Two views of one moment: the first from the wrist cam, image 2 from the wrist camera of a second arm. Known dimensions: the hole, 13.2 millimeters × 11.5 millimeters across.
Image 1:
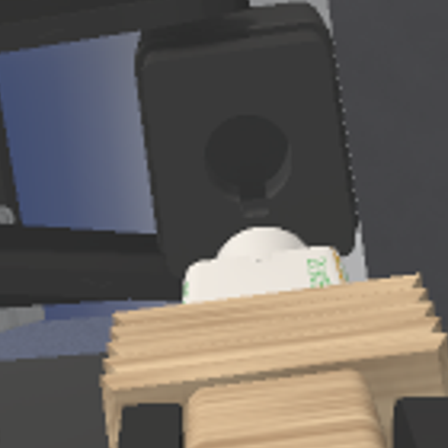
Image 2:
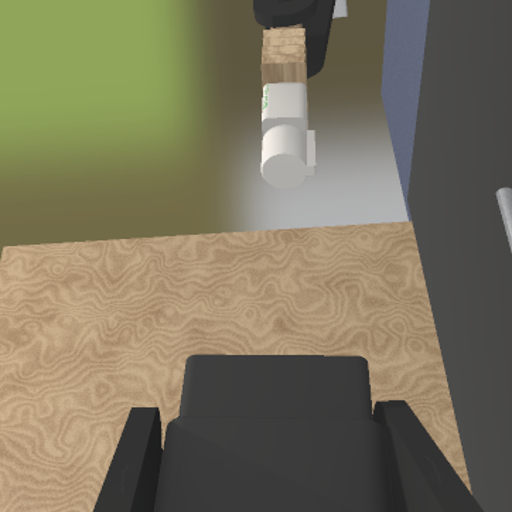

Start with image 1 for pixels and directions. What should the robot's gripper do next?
It's lined up and straight, so slide it straight in.
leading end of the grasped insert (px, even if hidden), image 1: x=265, y=280
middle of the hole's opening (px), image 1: x=247, y=159
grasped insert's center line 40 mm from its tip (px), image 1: x=281, y=417
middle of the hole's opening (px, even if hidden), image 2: x=279, y=405
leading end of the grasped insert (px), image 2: x=284, y=171
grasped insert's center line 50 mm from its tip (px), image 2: x=286, y=57
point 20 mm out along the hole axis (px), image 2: x=280, y=310
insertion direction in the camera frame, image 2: [-0.09, 0.55, -0.83]
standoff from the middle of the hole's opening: 60.8 mm
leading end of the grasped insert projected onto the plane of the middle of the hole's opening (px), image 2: x=280, y=406
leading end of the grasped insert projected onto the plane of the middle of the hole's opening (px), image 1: x=248, y=160
